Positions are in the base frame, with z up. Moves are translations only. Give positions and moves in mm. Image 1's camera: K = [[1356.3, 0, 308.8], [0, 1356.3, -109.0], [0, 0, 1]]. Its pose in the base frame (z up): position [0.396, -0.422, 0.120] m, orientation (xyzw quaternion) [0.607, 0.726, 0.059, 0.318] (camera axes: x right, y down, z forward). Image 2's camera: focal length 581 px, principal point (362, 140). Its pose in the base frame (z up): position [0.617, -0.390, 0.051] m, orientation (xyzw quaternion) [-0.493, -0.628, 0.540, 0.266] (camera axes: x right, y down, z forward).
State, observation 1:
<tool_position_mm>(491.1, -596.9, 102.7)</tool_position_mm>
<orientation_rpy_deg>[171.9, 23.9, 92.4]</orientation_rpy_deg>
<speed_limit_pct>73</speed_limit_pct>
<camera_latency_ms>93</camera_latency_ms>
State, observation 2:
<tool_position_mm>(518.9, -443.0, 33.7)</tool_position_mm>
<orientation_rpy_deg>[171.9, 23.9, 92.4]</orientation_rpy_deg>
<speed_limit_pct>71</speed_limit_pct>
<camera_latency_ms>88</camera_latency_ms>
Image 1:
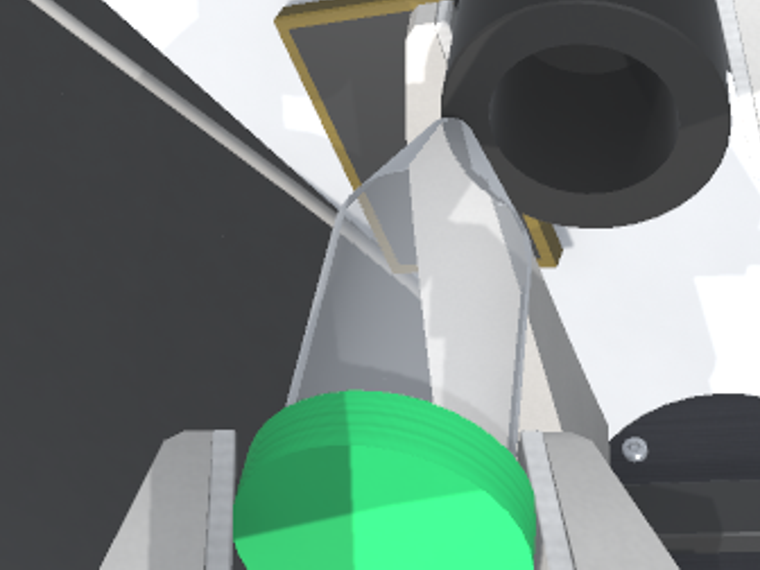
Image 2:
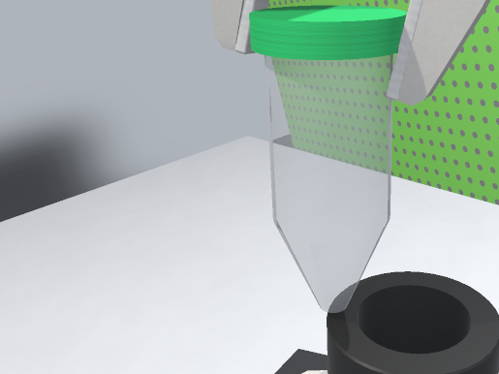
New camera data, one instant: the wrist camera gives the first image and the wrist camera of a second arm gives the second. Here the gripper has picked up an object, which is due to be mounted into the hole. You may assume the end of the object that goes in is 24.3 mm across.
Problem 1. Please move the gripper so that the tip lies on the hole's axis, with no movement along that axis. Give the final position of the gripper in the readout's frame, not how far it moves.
(513.9, -426.5, 30.1)
